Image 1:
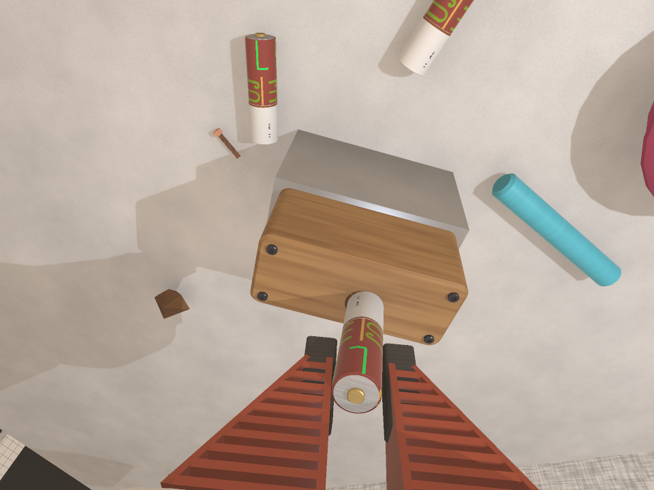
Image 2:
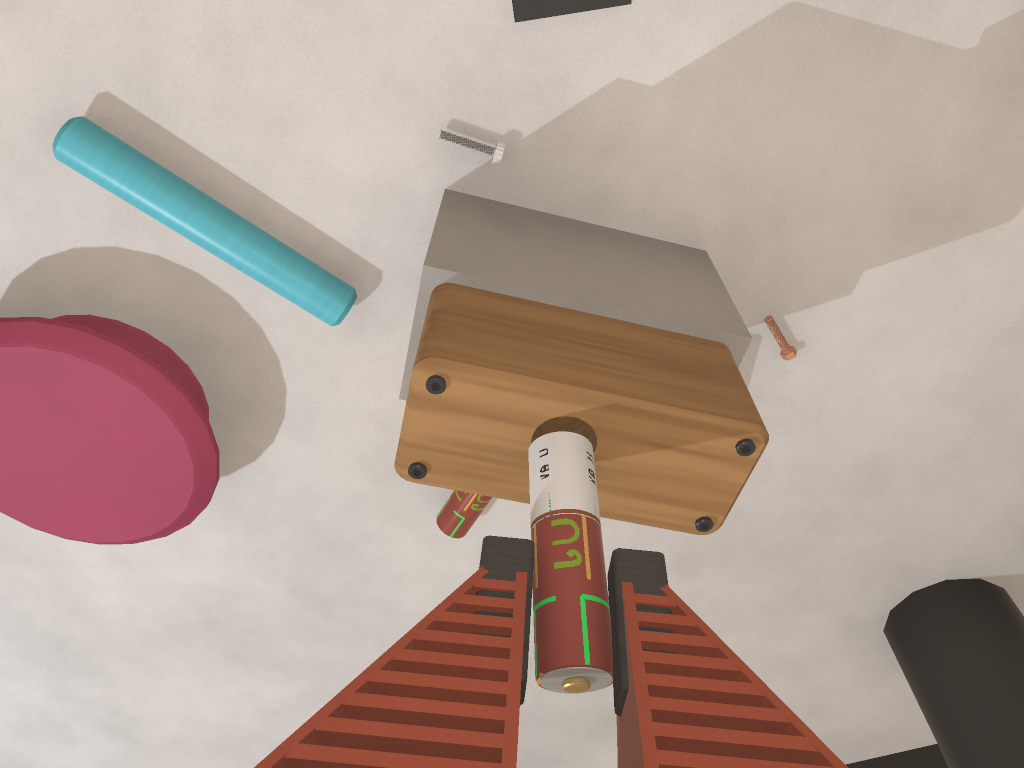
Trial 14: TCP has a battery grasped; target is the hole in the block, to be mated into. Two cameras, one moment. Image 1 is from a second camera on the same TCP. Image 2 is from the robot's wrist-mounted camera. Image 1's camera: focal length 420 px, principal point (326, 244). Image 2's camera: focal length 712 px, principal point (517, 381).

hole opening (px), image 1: (363, 304)
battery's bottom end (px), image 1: (365, 307)
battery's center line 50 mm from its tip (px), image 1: (356, 394)
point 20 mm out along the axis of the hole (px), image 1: (360, 343)
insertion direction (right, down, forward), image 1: [0.12, -0.58, 0.81]
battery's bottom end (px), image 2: (560, 449)
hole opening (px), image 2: (564, 442)
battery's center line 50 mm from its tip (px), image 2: (576, 681)
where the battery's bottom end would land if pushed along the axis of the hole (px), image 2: (560, 444)
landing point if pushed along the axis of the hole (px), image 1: (365, 304)

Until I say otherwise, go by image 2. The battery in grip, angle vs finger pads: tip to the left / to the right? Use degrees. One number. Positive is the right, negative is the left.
-5

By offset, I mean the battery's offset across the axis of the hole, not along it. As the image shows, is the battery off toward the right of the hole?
No

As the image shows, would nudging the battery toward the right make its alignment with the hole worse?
No

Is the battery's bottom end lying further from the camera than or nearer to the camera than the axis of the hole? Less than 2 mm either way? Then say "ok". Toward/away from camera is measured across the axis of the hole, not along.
ok

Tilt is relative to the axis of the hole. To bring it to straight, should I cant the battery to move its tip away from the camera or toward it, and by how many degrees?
Tip away from the camera, 15°

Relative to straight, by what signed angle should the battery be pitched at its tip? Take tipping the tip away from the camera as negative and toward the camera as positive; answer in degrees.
-15°

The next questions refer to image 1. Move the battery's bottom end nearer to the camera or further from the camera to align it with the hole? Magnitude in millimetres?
further, 1 mm
